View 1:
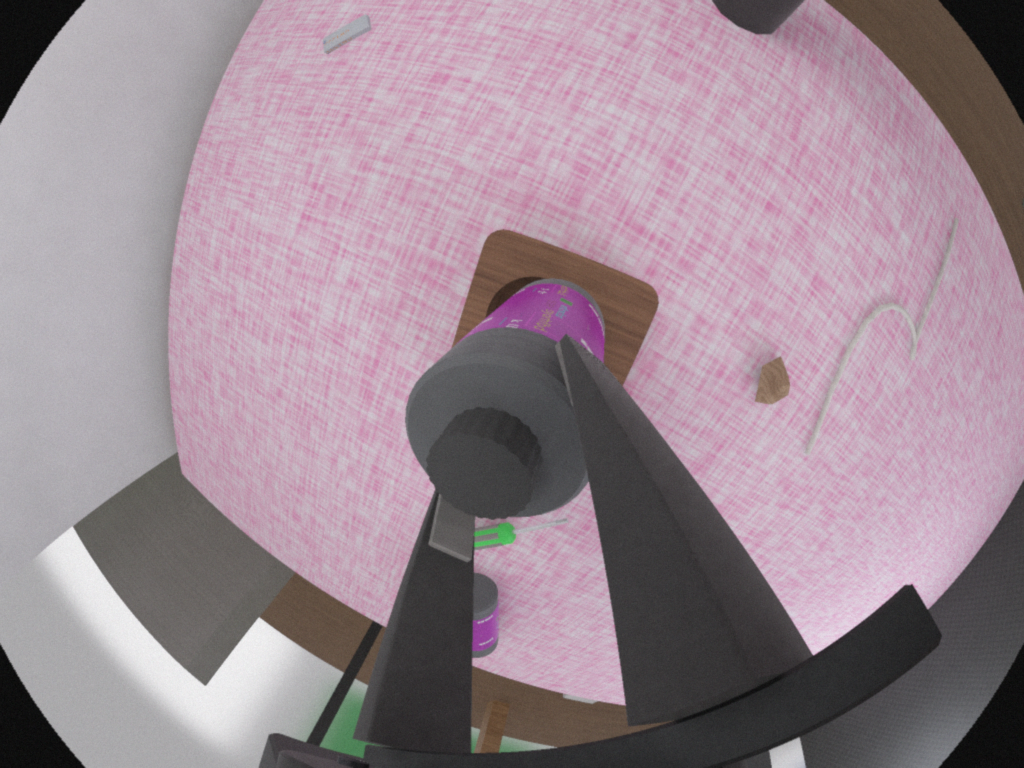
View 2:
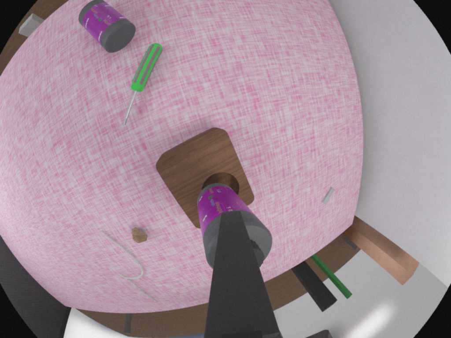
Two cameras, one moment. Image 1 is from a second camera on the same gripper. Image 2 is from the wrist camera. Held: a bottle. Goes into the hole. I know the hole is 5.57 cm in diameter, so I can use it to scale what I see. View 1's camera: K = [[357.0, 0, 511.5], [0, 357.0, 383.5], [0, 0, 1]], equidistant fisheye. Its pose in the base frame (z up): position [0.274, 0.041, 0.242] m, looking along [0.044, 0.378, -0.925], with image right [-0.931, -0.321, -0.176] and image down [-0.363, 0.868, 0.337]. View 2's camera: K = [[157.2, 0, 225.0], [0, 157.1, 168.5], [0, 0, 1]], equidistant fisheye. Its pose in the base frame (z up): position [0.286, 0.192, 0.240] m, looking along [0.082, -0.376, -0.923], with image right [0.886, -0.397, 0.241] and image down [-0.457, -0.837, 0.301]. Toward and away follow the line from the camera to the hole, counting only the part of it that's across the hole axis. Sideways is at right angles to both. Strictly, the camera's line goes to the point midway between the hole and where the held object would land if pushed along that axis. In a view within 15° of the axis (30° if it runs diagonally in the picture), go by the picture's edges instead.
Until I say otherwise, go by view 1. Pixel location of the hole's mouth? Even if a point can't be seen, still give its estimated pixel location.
x=532, y=324
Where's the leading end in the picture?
x=553, y=327
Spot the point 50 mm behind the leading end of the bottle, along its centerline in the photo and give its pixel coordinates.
x=536, y=363
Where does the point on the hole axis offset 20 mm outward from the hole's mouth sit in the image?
x=527, y=331
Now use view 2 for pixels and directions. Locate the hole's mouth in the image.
x=220, y=190
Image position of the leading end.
x=216, y=201
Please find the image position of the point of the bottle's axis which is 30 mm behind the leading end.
x=221, y=210
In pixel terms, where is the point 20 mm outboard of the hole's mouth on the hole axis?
x=224, y=197
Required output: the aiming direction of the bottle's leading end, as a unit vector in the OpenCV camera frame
[-0.22, -0.17, 0.96]
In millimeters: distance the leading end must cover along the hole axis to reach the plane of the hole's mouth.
Unclear from this far: probably 0 to 22 mm. A closer look would help.
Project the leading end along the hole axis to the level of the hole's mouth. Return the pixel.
x=215, y=197
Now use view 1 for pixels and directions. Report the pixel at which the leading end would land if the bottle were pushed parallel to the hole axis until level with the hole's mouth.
x=555, y=323
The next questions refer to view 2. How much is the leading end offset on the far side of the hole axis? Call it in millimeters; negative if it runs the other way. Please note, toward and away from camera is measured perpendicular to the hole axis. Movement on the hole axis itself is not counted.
6.2
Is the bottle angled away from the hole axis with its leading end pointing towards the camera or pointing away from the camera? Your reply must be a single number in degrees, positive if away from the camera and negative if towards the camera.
8
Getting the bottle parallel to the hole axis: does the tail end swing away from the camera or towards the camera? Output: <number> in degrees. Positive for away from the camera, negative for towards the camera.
8
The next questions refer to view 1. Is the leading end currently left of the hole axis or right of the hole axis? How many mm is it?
Right, 13.1 mm
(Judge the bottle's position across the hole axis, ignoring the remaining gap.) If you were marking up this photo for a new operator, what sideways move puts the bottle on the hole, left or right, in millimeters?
Left, 13.1 mm
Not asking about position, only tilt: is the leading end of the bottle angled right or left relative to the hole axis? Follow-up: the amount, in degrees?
Right, 4°
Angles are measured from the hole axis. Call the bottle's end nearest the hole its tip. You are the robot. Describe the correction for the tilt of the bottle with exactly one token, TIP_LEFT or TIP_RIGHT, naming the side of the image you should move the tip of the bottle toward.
TIP_LEFT
